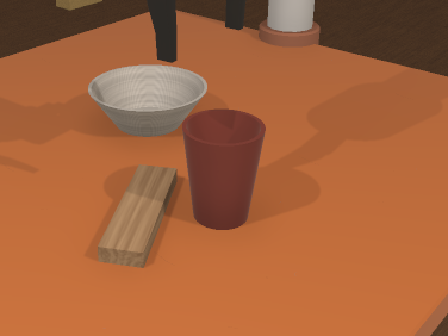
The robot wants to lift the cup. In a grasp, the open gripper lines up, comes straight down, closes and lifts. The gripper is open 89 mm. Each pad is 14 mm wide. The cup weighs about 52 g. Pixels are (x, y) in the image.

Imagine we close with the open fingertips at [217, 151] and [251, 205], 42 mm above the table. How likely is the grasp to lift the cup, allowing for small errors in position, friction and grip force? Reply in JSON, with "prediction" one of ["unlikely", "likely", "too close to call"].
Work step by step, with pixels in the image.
Way in: clear.
The fingers overlap it by 43 mm from their tips.
Width at the pads: 61 mm
Once gripped, the pads press on it about 5° from head-on.
Weight: about 52 g
Center of mass: [221, 173], 7 mm horizontally from the middle of where it's gripped
The pads can hold that.
Answer: {"prediction": "likely"}
